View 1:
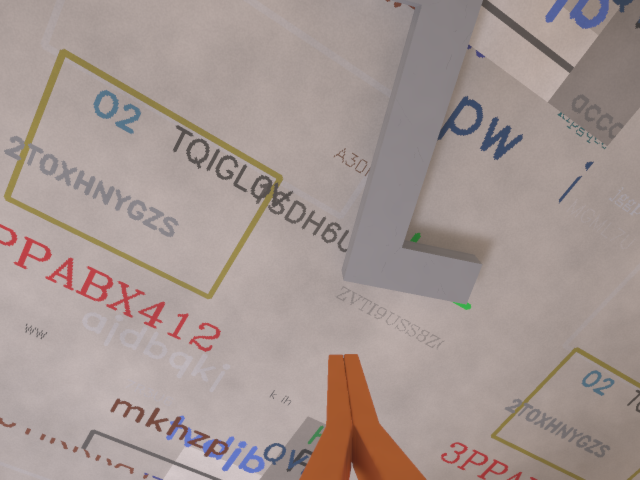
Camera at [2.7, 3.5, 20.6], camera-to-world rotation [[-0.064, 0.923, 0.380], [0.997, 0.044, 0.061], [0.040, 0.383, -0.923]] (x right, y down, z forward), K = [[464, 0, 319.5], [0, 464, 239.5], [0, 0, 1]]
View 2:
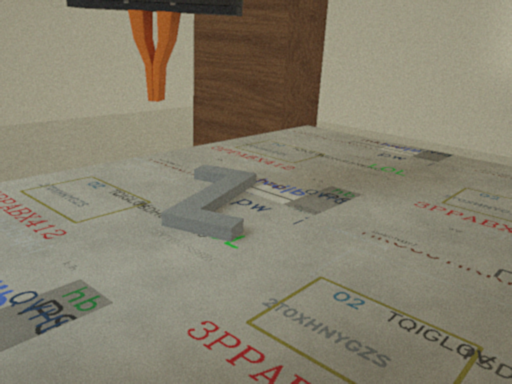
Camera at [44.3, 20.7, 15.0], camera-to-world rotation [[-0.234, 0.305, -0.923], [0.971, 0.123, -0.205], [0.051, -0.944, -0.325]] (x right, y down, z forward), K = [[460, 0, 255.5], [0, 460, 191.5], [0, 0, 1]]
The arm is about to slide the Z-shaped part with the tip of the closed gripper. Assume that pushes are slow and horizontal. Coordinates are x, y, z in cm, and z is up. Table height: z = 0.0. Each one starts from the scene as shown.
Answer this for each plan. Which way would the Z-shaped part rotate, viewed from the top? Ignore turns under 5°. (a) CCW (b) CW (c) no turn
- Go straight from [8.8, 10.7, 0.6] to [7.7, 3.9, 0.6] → b
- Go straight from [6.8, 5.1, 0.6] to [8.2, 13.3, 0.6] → a
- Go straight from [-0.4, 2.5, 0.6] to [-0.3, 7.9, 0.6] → b
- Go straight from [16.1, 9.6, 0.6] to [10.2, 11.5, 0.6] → a
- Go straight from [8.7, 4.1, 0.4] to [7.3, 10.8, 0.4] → a
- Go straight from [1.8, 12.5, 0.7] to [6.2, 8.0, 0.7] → a
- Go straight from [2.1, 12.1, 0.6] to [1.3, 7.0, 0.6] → a
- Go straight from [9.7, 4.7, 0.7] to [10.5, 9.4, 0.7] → a
